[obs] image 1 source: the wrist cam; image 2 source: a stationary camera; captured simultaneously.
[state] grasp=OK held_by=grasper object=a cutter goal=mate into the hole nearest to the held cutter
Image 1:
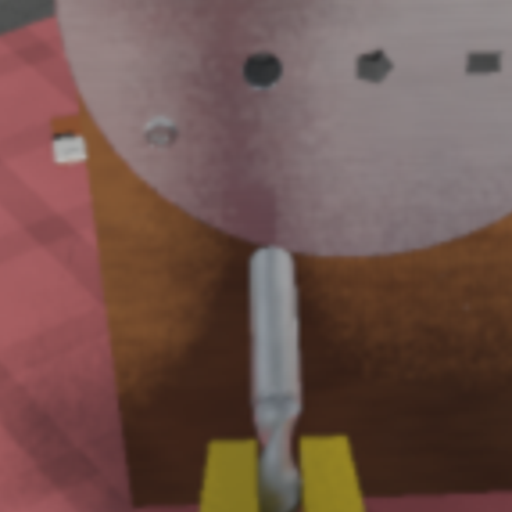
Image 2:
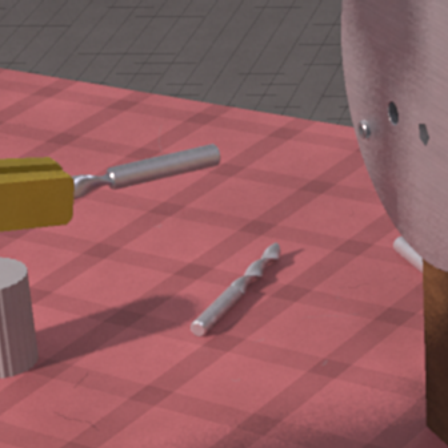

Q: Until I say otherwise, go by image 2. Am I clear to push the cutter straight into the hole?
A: Yes. It's lined up and straight, so guide it straight in.
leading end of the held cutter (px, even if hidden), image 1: (271, 262)
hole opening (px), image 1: (262, 71)
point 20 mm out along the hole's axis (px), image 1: (266, 149)
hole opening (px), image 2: (393, 113)
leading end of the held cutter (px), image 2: (217, 154)
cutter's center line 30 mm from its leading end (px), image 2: (95, 182)
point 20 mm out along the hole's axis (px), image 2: (315, 131)
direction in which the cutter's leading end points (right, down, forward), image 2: [0.94, -0.25, 0.23]
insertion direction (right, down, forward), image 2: [0.94, -0.25, 0.23]
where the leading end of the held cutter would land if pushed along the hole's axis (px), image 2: (393, 113)
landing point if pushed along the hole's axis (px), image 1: (263, 71)
